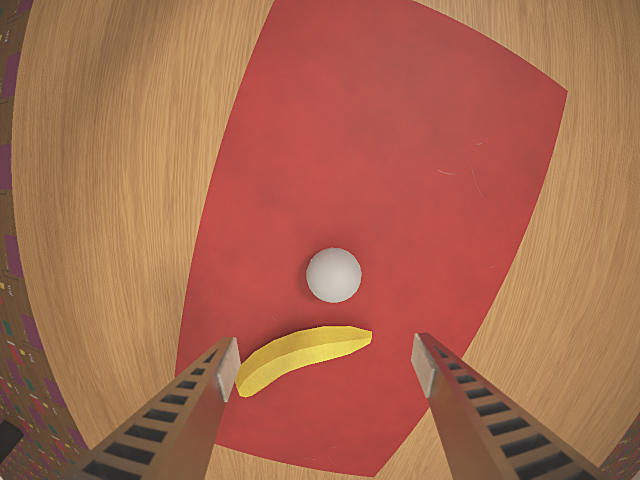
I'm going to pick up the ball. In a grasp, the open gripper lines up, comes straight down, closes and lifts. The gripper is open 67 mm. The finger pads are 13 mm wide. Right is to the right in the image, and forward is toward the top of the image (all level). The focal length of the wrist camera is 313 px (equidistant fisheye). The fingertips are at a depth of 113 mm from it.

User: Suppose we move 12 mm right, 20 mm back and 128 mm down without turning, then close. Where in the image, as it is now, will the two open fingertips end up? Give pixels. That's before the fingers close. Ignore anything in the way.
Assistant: (296, 277) and (382, 274)

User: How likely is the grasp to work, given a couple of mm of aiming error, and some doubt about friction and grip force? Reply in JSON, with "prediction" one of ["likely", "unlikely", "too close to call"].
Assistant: {"prediction": "likely"}
